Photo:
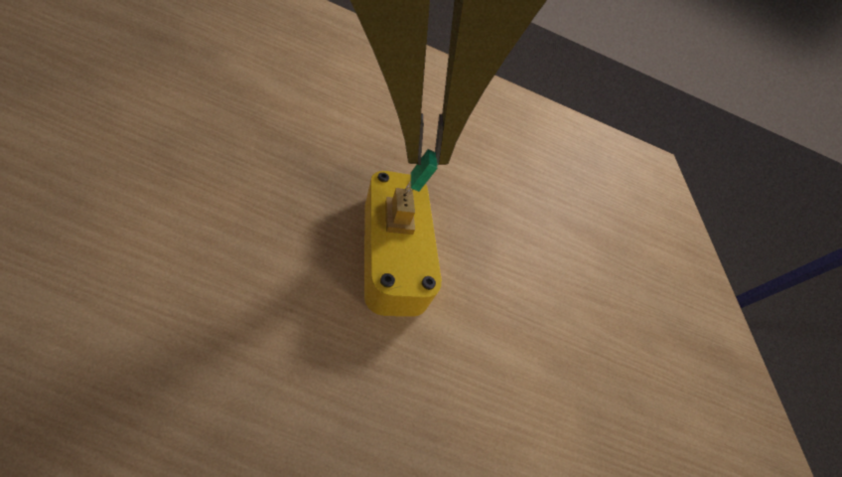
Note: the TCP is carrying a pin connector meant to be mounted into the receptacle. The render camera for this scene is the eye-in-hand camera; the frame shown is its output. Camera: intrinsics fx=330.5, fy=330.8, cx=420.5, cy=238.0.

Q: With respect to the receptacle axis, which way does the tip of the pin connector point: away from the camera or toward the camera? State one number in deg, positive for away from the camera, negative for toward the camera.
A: -3.8
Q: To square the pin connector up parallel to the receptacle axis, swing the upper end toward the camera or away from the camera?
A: toward
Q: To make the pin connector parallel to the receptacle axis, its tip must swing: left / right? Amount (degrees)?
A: 13.6° right
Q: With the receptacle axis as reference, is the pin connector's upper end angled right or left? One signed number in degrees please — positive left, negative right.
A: -13.6
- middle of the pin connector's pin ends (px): [405, 193]
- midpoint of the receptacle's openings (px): [405, 199]
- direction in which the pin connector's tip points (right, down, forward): [-0.51, 0.54, 0.67]
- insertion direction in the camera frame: [-0.28, 0.59, 0.76]
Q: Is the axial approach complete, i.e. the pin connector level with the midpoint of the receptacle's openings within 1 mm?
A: yes
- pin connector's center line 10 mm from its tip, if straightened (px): [412, 174]
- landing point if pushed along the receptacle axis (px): [405, 194]
